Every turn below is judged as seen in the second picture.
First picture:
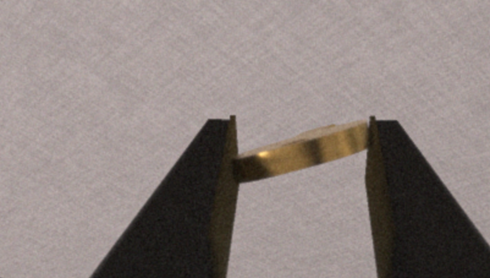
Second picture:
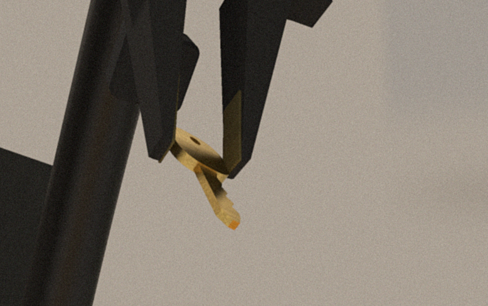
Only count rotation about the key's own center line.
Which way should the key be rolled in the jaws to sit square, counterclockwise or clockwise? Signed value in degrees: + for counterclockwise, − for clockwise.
15.9
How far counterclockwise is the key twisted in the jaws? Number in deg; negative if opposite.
-15.9
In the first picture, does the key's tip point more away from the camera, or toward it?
Away
